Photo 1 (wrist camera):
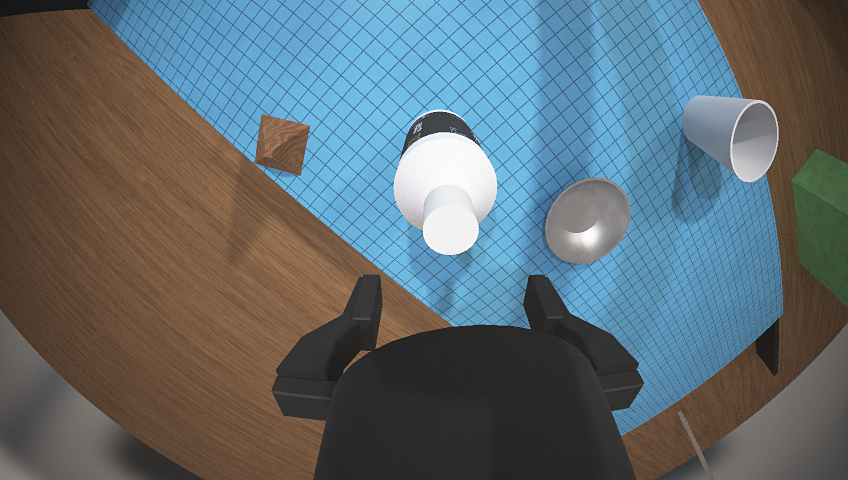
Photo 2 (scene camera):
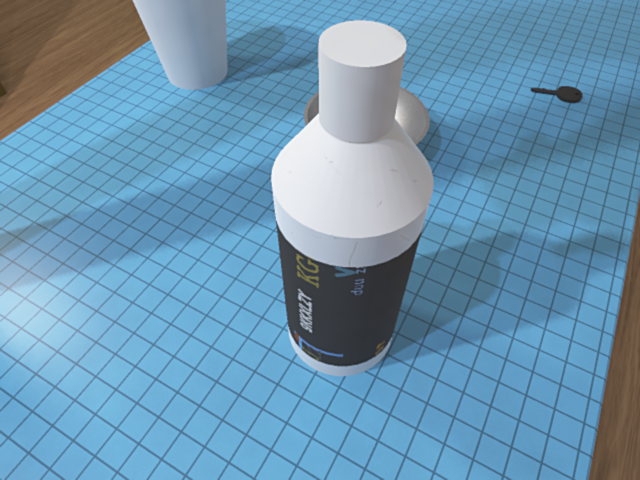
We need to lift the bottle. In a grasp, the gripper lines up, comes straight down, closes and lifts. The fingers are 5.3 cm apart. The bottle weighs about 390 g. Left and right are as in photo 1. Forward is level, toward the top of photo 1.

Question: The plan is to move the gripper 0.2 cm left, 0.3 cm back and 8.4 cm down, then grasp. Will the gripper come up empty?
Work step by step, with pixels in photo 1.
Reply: Open fingertips: (395, 205) and (487, 206)
Their height above the table: 16.4 cm
Way in: clear.
The fingers overlap it by 3.0 cm from their tips.
Width at the pads: 2.8 cm
Once gripped, the pads press on it head-on.
Weight: about 390 g
Center of mass: (442, 164), 0.1 cm horizontally from the middle of where it's gripped
The pads can hold that.
Answer: No
